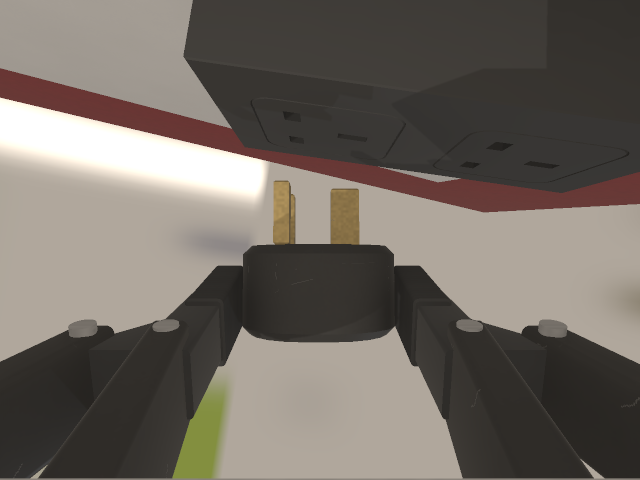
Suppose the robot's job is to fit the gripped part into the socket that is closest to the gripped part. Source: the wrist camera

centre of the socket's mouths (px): (326, 134)
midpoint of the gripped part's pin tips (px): (318, 189)
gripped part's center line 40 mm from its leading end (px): (318, 329)
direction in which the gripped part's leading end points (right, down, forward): [0.00, -1.00, 0.07]
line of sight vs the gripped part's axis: 80 deg
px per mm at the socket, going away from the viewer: 1.0
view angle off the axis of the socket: 73 deg
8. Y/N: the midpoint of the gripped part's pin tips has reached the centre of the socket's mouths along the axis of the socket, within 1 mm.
no
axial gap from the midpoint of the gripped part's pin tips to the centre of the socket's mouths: 16 mm
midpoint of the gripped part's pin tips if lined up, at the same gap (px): (318, 189)
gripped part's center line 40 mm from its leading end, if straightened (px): (298, 327)
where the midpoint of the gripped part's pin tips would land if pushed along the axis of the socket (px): (326, 133)
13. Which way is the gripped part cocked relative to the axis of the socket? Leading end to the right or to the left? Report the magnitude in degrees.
left, 8 deg
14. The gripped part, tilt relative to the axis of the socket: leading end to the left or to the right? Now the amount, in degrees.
left, 8 deg
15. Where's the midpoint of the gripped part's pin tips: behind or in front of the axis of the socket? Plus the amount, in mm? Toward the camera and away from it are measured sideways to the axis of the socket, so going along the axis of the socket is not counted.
0 mm
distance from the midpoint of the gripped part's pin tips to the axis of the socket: 0 mm
